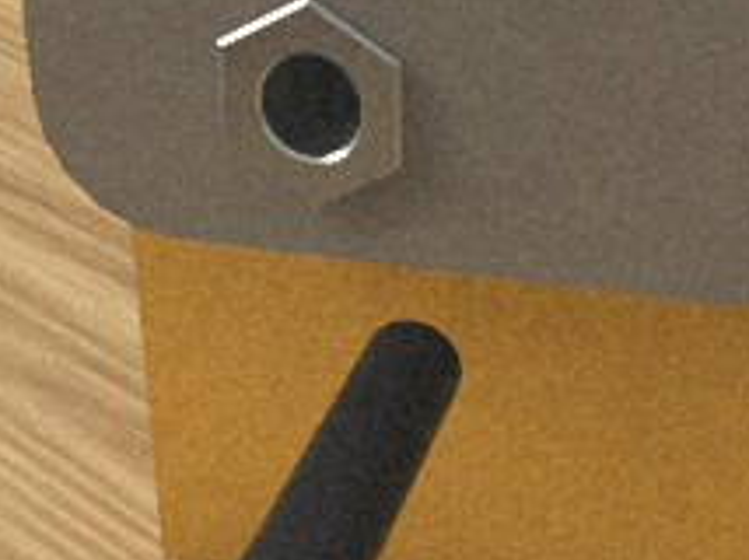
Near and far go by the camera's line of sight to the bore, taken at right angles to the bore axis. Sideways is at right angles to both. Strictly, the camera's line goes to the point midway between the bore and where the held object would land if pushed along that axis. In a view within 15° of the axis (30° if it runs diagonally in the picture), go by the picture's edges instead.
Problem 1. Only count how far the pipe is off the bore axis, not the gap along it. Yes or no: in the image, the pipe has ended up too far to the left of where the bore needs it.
No

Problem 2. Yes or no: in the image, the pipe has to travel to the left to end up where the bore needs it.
Yes

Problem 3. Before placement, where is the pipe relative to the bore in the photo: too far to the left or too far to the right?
It's too far to the right.

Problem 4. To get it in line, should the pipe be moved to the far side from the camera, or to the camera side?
To the camera side, 7 mm.

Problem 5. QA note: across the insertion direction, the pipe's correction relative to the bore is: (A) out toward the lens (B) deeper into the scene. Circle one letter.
A
